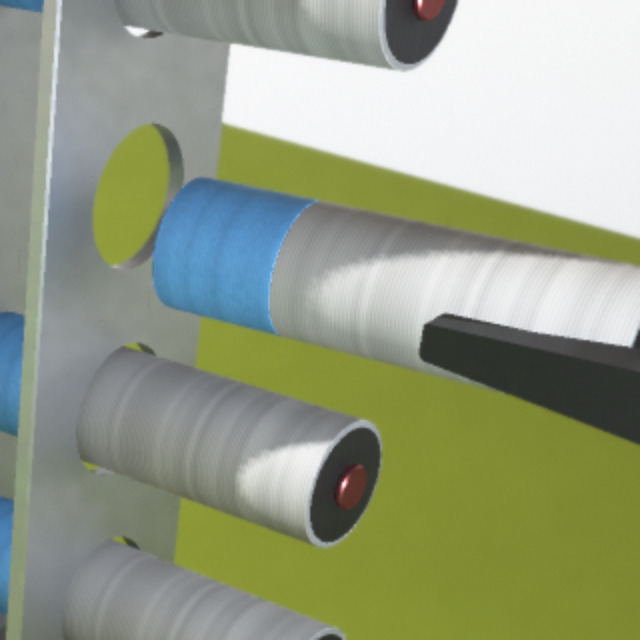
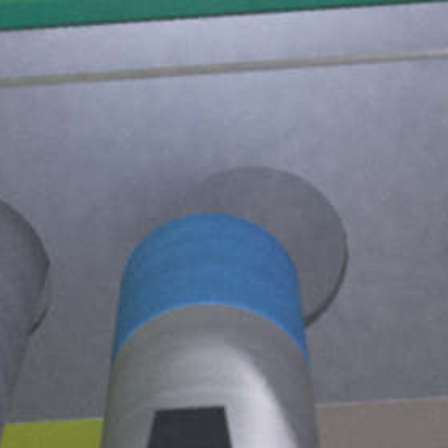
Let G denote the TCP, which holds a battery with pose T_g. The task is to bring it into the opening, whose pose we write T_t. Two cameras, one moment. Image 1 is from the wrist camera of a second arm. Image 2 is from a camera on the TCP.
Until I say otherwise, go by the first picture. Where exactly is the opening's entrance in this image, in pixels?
(139, 197)
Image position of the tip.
(186, 242)
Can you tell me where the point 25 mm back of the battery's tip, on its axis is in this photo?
(348, 280)
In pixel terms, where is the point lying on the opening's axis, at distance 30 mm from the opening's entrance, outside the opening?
(319, 241)
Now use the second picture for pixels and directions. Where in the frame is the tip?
(210, 294)
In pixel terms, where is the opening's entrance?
(252, 258)
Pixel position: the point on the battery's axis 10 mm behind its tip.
(210, 344)
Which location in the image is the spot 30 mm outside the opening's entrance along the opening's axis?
(265, 386)
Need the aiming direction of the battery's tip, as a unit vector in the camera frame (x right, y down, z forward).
[0.00, -0.56, 0.83]
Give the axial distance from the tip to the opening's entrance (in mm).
9
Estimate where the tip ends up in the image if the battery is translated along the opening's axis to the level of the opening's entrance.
(209, 261)
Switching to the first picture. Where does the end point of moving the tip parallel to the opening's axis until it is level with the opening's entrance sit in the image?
(136, 230)
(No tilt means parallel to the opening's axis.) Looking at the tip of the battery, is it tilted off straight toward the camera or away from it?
Toward
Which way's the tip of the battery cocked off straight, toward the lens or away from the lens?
Toward
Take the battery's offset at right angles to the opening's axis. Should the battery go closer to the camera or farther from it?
Closer
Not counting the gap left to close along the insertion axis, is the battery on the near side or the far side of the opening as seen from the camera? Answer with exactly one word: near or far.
far
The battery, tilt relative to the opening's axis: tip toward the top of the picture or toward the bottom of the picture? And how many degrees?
1° down
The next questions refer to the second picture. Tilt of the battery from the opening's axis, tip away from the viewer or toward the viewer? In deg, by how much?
5° toward
